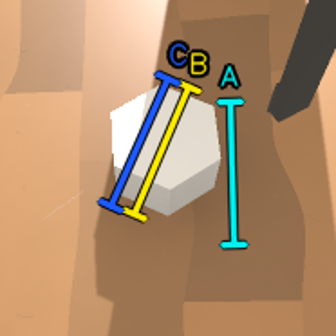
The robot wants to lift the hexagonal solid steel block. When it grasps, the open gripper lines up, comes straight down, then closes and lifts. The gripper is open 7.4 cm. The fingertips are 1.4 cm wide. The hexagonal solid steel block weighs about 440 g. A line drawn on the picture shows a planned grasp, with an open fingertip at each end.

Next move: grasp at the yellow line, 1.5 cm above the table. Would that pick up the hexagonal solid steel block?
Yes.
